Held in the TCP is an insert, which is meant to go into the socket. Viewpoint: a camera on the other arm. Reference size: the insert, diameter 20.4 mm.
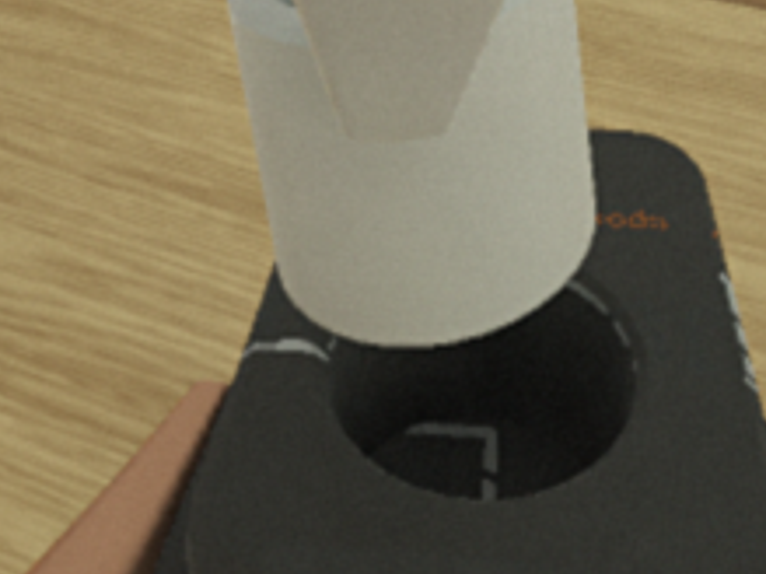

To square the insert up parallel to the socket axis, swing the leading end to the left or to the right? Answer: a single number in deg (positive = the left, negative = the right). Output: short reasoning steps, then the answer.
Leading end at (436, 219)
10 mm back along its center line: (416, 82)
If it were straight, that would be at (440, 79)
The difference has a component of 23.8 px to the left
At about 16.09 px/mm, that's 23.8 / 16.09 = 1.5 mm
Its tail end leans asin(1.5 / 10) = 9° that way, so its leading end points to the right
=> 9
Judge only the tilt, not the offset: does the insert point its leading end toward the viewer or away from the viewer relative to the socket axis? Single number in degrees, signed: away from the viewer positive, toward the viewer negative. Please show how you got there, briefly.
If it were straight, the insert would be seen about 53° from end-on
It's seen about 52° from end-on
Its tail end leans 53 - 52 = 1° toward the viewer, so its leading end points away from the viewer
=> 1
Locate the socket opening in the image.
(482, 351)
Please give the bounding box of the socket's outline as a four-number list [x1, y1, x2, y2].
[326, 247, 636, 489]
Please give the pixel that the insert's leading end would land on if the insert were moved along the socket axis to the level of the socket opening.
(432, 353)
